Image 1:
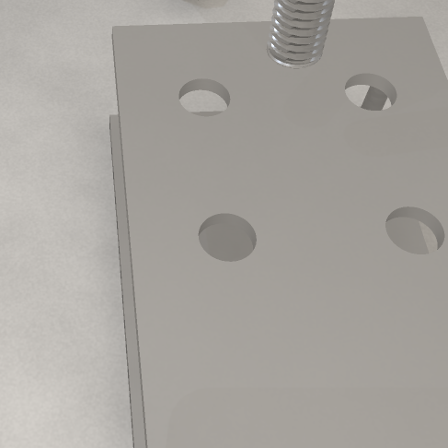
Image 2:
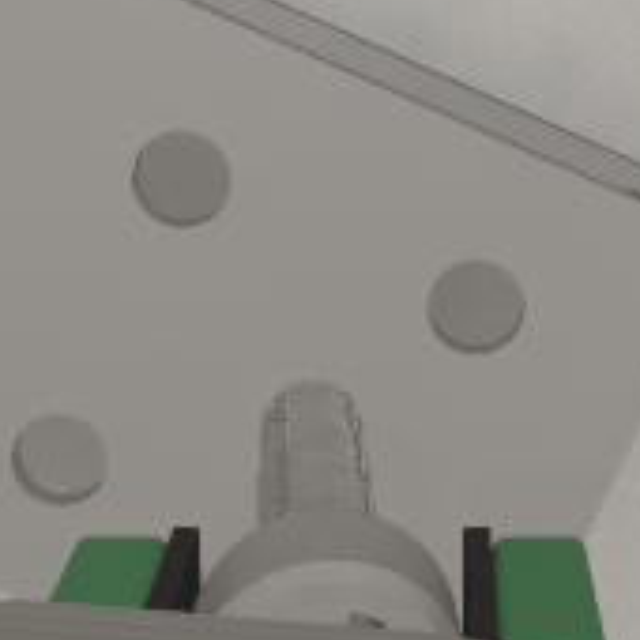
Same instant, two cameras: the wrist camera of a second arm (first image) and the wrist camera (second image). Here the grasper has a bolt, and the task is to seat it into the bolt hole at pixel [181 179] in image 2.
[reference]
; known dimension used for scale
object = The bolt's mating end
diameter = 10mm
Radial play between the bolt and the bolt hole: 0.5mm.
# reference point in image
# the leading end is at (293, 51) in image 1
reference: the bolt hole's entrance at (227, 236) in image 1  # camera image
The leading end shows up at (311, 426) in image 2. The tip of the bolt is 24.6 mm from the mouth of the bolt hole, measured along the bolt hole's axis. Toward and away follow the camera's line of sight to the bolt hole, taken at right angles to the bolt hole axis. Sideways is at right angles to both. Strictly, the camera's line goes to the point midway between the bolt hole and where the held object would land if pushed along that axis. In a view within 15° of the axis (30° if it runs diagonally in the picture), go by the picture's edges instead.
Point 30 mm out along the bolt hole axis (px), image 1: (256, 129)
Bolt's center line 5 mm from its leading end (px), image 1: (298, 27)
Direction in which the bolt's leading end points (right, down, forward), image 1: [0.05, 0.59, 0.80]
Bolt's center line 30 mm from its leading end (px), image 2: (320, 562)
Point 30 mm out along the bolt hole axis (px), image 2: (130, 246)
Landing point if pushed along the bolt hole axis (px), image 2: (327, 348)
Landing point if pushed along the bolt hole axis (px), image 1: (266, 143)
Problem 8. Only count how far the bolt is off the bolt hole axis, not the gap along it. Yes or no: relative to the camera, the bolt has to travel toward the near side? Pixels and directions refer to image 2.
Yes
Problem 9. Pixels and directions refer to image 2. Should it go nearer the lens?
Yes
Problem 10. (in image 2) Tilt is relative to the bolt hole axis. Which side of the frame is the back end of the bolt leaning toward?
Right
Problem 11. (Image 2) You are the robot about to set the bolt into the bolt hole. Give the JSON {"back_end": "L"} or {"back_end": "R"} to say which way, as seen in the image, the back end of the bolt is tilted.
{"back_end": "R"}
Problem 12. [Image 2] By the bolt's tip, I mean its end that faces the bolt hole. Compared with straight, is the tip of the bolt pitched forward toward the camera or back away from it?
The tip is pitched back away from the camera.
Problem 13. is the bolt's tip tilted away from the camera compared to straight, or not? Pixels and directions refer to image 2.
yes
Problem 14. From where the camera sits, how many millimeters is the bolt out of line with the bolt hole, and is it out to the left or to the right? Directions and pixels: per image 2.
22.2 mm, to the right
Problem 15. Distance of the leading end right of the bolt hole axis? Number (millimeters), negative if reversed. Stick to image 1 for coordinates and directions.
2.3
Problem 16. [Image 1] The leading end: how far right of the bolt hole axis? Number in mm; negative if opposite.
2.3
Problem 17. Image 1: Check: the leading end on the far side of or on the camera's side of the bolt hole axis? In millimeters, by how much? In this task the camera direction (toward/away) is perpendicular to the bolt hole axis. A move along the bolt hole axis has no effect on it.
Far side, 24.9 mm
